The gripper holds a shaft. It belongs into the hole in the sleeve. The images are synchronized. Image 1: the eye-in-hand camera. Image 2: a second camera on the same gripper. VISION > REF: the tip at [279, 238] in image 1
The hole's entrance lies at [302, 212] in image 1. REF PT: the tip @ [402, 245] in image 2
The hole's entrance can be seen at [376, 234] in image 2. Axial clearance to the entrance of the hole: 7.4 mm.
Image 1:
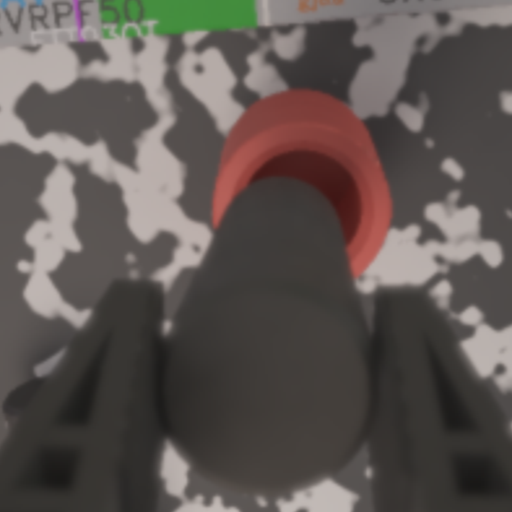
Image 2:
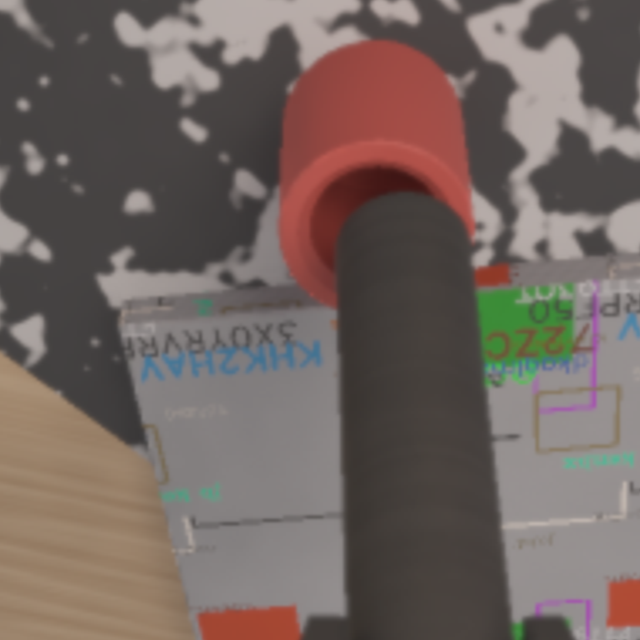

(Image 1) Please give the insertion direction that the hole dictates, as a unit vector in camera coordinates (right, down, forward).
[-0.02, -0.39, 0.92]
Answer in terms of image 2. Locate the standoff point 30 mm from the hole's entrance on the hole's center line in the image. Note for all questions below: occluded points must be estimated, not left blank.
[380, 345]
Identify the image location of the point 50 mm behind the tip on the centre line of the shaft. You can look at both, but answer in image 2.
[419, 488]
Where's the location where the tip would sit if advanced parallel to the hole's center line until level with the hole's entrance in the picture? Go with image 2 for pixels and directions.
[401, 219]
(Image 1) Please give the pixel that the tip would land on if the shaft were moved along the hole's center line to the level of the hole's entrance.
[279, 226]
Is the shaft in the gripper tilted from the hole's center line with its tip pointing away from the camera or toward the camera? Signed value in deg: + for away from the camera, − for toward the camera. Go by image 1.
7.7
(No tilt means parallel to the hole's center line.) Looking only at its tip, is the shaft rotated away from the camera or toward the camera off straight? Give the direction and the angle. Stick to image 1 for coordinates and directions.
Away from the camera, 7.7°
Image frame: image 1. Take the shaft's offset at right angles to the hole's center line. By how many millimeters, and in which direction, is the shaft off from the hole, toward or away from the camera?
2 mm away from the camera
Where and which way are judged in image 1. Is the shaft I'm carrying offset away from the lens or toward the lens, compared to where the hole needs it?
It's offset away from the lens.
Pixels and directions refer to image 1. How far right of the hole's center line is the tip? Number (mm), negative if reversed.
-4
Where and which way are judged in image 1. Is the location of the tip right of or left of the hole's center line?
Left
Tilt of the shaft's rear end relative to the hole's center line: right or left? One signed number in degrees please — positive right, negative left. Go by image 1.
-0.5
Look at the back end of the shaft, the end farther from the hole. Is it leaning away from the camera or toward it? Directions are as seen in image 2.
Away
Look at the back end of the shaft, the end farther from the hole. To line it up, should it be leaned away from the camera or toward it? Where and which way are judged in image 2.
Toward it
